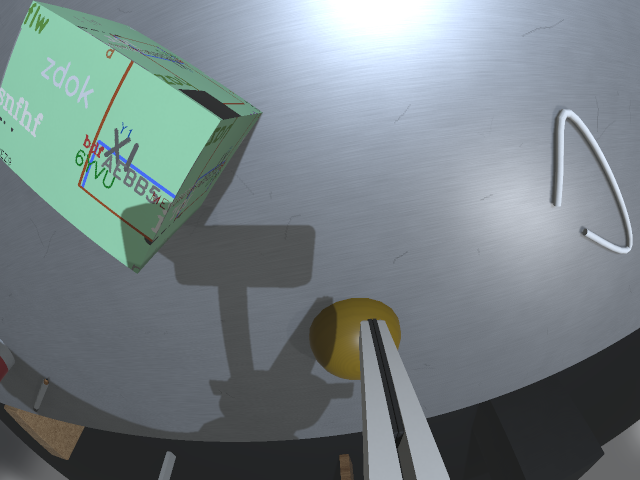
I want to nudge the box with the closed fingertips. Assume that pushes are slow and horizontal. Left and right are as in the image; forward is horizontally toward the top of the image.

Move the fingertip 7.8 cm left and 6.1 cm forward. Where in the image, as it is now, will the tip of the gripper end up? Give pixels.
(113, 156)

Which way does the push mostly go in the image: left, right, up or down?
left

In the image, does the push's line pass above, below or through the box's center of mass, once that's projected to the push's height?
Through it

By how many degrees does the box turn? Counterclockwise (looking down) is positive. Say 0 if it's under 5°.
0

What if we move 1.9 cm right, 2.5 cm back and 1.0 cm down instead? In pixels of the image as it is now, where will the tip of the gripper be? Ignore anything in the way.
(406, 353)

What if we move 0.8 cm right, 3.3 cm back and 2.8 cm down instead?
(372, 341)

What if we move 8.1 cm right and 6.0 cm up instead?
(637, 413)
